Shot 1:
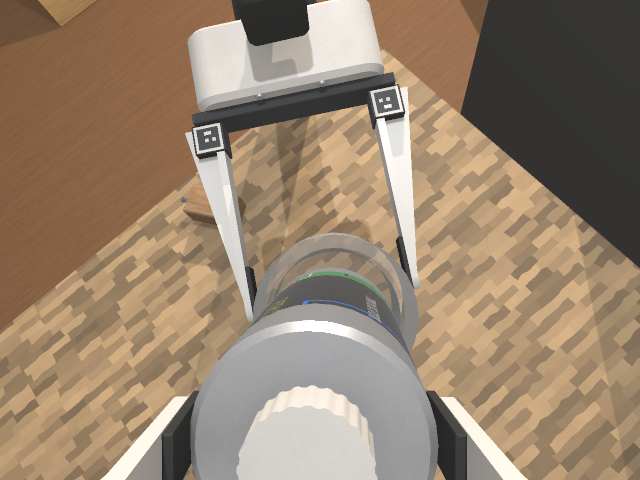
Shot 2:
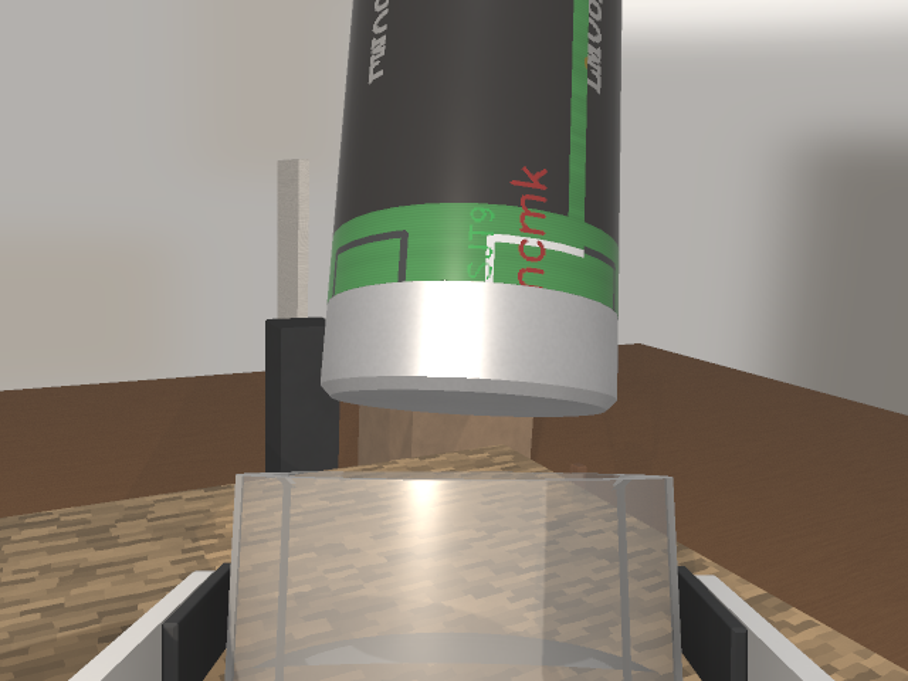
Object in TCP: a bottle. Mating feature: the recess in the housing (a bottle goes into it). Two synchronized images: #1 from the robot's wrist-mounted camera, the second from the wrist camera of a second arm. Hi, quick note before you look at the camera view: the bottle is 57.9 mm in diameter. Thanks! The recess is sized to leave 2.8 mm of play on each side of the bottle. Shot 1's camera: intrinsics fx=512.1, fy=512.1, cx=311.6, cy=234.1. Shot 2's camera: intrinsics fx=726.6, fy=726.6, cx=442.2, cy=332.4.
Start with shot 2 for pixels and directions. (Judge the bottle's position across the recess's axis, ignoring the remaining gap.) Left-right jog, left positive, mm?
3 mm
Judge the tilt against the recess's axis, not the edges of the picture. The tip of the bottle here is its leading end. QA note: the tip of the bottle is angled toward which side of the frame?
Left
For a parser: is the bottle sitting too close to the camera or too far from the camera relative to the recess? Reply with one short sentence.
It is too far from the camera.
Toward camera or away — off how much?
3 mm away from the camera.
